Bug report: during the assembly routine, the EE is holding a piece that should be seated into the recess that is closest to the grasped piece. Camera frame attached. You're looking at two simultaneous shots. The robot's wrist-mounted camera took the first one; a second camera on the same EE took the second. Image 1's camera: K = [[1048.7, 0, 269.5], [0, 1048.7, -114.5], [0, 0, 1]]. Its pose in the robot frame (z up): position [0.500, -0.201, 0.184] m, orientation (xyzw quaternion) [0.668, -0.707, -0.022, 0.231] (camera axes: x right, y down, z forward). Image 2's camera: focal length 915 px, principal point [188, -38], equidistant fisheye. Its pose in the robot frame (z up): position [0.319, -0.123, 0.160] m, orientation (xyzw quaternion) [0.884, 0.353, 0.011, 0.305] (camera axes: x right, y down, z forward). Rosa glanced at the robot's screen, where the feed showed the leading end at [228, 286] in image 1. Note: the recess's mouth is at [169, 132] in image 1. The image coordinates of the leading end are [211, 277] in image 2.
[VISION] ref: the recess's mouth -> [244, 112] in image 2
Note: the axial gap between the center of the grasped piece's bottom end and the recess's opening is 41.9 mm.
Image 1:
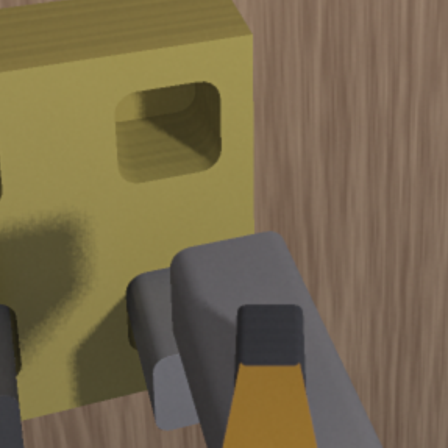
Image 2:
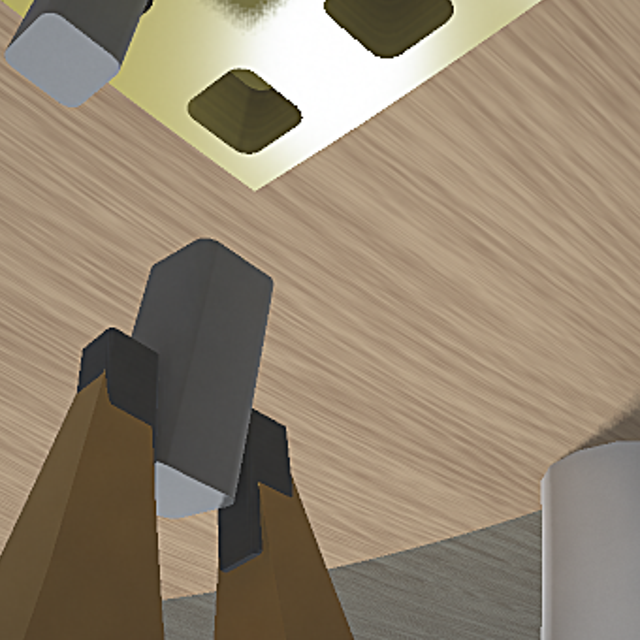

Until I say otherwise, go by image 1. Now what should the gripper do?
Move the piece 1 mm further from the camera. Then guide it straight in.

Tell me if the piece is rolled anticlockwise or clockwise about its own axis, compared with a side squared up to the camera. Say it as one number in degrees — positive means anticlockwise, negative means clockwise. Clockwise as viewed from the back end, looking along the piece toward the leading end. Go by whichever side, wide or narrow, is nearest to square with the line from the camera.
-15.5
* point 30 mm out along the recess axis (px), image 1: [209, 238]
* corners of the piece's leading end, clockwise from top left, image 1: [169, 250], [284, 227], [283, 319], [173, 345]
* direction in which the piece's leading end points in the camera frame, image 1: [-0.29, -0.34, 0.89]
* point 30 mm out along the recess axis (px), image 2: [219, 223]
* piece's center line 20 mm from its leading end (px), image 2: [189, 373]
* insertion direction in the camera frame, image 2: [0.20, -0.55, 0.81]
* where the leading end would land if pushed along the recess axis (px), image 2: [248, 114]
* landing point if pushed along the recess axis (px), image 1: [168, 129]

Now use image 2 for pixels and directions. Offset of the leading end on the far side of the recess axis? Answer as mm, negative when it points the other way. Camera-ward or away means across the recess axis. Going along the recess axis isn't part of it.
0

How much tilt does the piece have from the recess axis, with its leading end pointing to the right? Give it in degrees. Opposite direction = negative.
0.0
